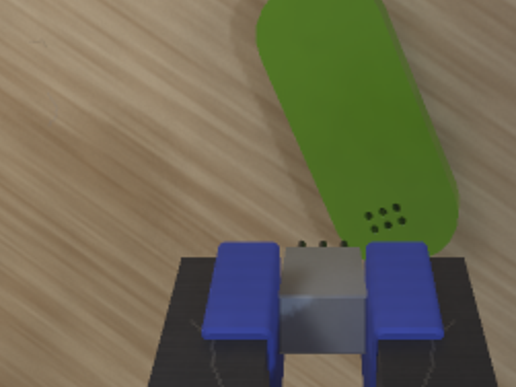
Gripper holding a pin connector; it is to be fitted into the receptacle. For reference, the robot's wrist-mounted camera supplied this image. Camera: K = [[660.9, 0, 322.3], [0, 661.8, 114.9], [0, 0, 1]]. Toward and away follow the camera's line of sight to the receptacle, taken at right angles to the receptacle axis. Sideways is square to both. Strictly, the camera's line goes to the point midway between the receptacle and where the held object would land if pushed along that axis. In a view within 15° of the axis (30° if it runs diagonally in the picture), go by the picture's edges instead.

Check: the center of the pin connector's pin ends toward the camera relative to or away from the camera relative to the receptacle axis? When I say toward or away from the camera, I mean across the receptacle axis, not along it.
Toward
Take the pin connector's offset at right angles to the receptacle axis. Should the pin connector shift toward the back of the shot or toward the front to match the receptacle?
Toward the back
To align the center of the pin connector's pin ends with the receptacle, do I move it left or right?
Right
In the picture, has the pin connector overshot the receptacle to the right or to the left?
It has overshot to the left.
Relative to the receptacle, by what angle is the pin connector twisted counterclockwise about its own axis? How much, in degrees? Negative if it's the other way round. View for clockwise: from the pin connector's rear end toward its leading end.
-23
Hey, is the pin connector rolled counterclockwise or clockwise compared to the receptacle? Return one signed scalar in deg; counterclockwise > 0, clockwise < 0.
-23
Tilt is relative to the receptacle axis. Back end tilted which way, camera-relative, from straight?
Toward the camera.
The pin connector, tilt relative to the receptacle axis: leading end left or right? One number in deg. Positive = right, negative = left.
-10
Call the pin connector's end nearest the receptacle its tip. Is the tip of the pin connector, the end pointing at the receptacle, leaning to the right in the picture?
No
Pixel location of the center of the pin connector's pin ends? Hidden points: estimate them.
[322, 254]
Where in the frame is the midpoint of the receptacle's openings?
[385, 218]
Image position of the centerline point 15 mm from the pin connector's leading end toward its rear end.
[322, 291]
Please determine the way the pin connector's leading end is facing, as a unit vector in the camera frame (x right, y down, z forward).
[0.00, -0.16, 0.99]
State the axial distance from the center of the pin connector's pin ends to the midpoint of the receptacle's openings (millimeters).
44
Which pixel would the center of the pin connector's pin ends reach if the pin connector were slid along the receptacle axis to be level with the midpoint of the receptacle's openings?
[367, 167]
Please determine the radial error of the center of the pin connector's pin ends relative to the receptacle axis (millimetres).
13
